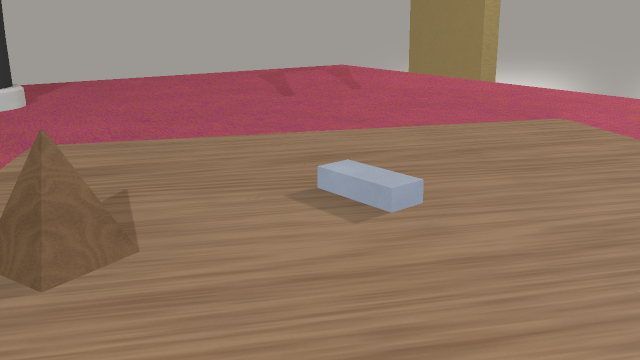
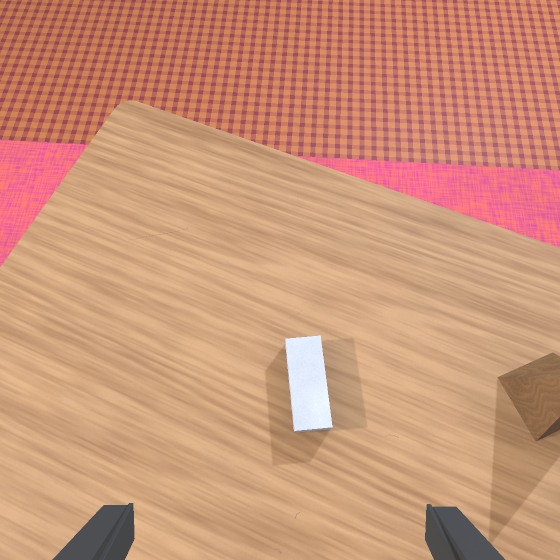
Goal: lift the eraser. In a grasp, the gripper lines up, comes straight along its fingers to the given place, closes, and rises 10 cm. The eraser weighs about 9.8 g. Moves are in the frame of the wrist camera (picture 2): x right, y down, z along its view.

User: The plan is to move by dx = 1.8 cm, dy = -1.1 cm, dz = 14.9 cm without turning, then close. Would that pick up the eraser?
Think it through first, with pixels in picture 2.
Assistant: Open fingertips: (247, 366) and (375, 366)
Their height above the table: 1.6 cm
Way in: clear.
Between the pads: nothing. They close 0.3 cm short of it.
Answer: No

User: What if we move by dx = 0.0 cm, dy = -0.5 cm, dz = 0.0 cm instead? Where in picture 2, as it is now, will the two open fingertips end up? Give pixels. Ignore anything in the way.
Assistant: (133, 502) and (424, 503)

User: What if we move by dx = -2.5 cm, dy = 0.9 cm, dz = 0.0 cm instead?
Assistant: (33, 554) and (324, 556)
